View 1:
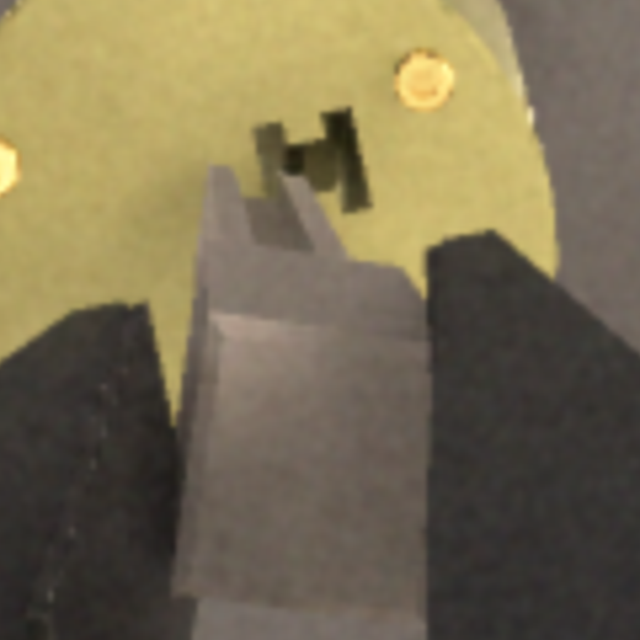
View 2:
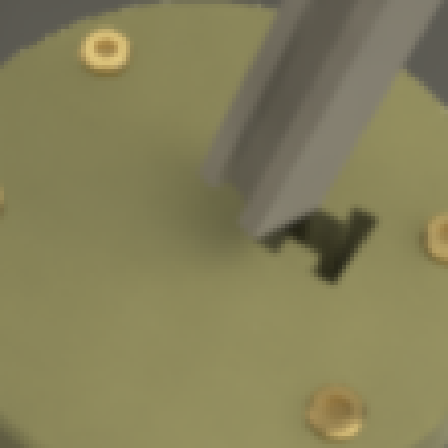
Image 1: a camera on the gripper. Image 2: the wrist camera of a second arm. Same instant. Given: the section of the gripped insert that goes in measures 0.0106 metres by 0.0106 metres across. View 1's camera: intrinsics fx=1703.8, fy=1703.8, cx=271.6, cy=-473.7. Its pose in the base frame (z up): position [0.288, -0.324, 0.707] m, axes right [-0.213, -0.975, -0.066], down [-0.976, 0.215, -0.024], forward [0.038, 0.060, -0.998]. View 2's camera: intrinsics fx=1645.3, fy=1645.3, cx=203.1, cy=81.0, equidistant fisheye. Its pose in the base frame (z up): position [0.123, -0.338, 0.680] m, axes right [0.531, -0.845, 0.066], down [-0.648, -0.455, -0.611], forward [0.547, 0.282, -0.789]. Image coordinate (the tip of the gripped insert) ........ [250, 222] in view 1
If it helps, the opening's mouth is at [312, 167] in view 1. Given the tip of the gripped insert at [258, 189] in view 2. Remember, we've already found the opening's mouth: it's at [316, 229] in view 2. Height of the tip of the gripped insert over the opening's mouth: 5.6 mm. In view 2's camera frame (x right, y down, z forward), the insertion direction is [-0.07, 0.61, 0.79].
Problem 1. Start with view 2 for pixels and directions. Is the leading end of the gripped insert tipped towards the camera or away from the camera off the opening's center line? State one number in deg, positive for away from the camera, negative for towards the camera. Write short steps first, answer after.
Leading end at [258, 189]
20 mm back along its center line: [318, 80]
If it were straight, that would be at [275, 85]
The difference has a component of 16.1 px away from the camera
At about 7.3 px/mm, that's 16.1 / 7.3 = 2.2 mm
Its back end leans asin(2.2 / 20) = 6° that way, so its leading end points towards the camera
=> -6
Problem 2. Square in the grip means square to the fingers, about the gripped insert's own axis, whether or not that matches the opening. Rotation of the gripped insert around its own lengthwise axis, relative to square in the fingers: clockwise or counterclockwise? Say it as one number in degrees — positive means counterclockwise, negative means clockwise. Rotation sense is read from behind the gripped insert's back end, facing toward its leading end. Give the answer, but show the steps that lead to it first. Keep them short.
Across its leading end, its midline runs from [231, 156] to [286, 223]
Square in the fingers, that would run from [221, 163] to [295, 215]
So it's rolled about 19° clockwise
=> -19
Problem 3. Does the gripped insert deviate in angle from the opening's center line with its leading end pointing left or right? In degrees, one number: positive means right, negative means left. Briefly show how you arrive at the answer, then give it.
Leading end at [258, 189]
20 mm back along its center line: [318, 80]
If it were straight, that would be at [275, 85]
The difference has a component of 40.6 px right
At about 9.3 px/mm, that's 40.6 / 9.3 = 4.4 mm
Its back end leans asin(4.4 / 20) = 13° that way, so its leading end points left
=> -13
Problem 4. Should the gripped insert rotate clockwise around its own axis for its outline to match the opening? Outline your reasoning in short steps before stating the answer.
Across its leading end, its midline runs from [231, 156] to [286, 223]
Matched to the opening, that would run from [221, 164] to [295, 215]
So it's rolled about 20° clockwise
=> No
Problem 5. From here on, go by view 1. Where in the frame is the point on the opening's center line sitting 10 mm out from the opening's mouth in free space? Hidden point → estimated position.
[308, 201]
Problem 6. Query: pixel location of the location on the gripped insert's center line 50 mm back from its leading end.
[277, 323]
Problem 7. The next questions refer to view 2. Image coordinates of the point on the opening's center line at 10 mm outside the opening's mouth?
[326, 182]
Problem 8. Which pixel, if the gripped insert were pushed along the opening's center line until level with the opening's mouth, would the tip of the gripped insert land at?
[254, 216]
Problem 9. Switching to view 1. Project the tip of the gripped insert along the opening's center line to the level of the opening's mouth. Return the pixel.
[254, 202]
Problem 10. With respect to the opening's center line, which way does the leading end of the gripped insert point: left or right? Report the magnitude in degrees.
Left, 5°
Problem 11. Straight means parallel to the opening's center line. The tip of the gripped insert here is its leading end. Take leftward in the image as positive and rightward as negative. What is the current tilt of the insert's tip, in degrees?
5°
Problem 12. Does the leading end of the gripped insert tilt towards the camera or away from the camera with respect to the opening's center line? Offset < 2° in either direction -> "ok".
Away
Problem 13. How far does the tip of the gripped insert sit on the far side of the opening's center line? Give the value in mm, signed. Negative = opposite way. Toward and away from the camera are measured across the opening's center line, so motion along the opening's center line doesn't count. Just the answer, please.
5.0
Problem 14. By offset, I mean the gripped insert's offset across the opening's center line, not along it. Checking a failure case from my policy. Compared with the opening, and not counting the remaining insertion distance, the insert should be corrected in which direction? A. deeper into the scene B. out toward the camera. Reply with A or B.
B
